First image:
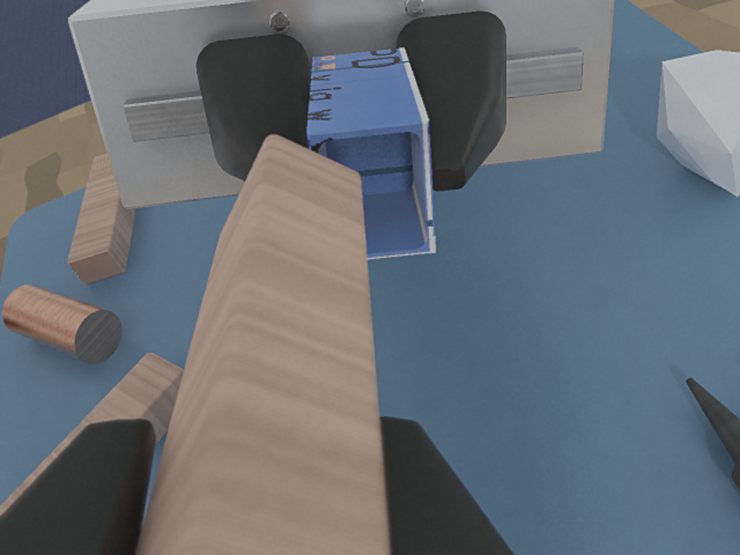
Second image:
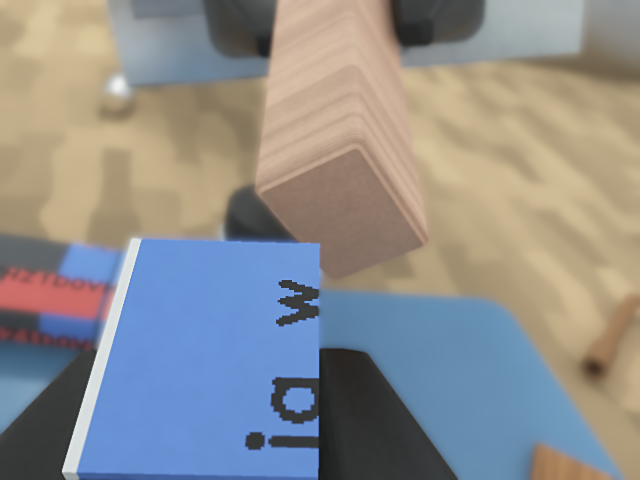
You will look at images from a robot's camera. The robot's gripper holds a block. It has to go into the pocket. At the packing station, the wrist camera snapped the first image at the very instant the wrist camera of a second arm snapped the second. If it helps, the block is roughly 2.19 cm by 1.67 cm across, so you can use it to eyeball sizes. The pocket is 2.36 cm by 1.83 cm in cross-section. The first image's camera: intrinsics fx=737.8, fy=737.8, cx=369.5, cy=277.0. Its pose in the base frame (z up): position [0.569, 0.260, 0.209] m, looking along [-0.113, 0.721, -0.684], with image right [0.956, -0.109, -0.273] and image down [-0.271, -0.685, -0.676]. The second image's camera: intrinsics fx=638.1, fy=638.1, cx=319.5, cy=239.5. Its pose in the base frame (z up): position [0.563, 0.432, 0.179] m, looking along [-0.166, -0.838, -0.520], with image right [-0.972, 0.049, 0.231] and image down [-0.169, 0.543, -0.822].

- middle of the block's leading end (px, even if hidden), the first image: [289, 206]
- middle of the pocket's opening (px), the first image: [374, 196]
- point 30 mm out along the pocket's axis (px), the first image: [385, 282]
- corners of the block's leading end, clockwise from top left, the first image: [272, 136], [355, 175], [304, 269], [225, 236]
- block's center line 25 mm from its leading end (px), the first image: [280, 288]
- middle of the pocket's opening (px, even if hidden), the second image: [233, 310]
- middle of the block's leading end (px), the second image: [344, 221]
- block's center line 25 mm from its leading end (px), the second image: [341, 118]
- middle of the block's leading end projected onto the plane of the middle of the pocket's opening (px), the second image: [347, 286]
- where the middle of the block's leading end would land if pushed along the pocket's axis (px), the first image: [292, 178]
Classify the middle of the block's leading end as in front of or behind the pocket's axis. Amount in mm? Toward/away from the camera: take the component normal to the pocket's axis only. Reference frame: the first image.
3.8 mm in front
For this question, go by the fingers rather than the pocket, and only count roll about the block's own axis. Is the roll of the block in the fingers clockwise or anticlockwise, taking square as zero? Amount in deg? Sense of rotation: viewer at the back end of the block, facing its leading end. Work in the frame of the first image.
26° clockwise
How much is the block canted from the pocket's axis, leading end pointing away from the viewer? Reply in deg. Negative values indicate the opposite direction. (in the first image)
-1
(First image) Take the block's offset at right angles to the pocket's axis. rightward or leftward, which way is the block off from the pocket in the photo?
leftward
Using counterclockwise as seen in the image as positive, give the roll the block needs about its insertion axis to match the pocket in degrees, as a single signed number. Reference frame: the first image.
33
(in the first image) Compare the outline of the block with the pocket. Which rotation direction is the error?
Clockwise
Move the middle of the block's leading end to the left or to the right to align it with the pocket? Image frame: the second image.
left
